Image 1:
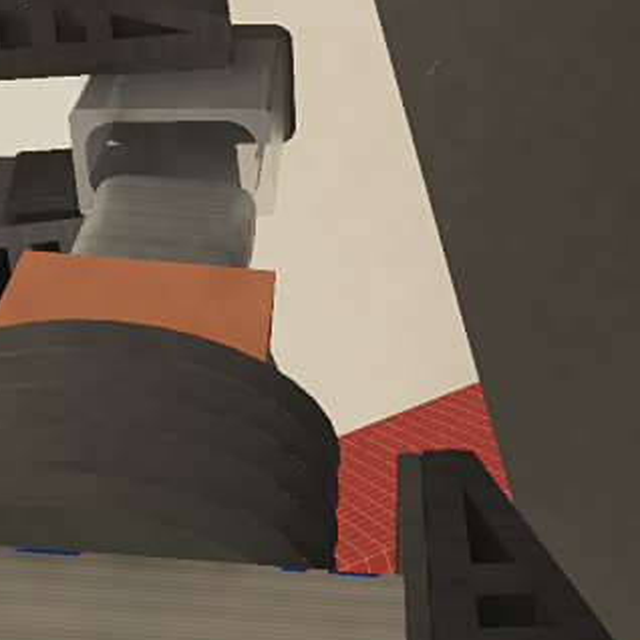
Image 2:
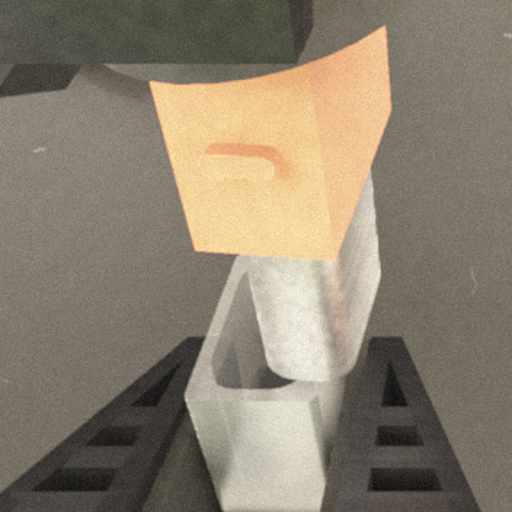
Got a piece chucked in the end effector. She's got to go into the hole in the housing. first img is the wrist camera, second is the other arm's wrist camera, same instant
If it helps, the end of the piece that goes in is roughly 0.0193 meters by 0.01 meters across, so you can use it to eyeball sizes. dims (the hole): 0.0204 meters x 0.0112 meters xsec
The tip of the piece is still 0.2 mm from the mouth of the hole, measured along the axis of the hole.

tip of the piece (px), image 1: [176, 213]
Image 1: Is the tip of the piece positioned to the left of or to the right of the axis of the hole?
right
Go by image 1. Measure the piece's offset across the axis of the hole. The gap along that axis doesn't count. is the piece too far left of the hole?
no
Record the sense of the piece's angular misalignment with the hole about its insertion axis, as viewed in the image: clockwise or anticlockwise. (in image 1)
clockwise
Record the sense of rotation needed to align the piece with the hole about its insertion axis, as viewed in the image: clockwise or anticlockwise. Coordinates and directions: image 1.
anticlockwise
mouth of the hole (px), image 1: [173, 164]
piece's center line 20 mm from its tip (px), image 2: [307, 182]
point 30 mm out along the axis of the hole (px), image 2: [227, 100]
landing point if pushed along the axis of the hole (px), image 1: [176, 212]
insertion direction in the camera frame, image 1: [0.01, -0.45, 0.89]
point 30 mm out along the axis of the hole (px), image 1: [130, 303]
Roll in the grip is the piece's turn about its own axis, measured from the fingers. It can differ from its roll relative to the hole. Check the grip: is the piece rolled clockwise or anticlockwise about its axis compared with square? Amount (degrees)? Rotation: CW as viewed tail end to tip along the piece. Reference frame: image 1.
5.9° clockwise
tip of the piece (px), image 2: [328, 318]
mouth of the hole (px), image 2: [272, 319]
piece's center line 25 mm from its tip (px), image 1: [144, 331]
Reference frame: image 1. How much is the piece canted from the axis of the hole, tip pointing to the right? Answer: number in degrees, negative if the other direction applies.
0.0
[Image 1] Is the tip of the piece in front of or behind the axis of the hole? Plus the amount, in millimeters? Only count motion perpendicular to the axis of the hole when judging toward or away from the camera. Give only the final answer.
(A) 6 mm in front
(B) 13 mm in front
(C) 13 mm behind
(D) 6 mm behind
D
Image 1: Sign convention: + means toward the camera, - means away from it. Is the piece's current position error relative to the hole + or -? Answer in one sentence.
The error is -.
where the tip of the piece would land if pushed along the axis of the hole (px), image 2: [328, 319]
